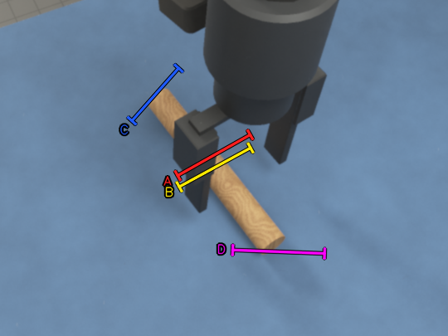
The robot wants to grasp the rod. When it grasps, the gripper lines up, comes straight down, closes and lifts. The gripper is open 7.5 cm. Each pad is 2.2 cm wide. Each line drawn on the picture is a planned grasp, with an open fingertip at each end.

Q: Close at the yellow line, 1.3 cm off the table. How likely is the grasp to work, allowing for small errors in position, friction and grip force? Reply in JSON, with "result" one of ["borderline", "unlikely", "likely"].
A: {"result": "likely"}
